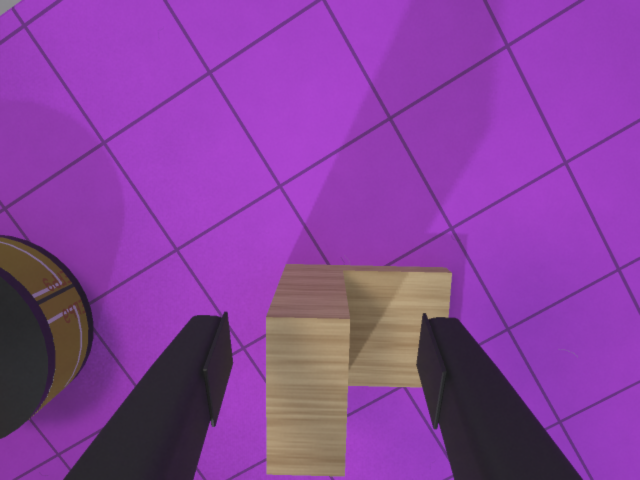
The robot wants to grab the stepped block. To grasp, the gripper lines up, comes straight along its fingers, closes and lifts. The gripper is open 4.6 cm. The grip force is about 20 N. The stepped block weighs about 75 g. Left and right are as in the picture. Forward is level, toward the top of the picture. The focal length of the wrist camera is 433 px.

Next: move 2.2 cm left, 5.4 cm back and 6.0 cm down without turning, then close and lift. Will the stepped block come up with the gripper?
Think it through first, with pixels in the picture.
Open fingertips: (212, 403) and (326, 404)
Their height above the table: 3.6 cm
Way in: a finger hits the stepped block at (328, 475).
Answer: No.

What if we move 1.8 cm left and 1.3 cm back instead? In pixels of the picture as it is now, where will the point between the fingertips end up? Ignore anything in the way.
(253, 388)

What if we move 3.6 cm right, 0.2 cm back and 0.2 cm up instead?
(472, 351)

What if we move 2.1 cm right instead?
(408, 339)

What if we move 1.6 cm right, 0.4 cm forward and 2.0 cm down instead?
(381, 298)
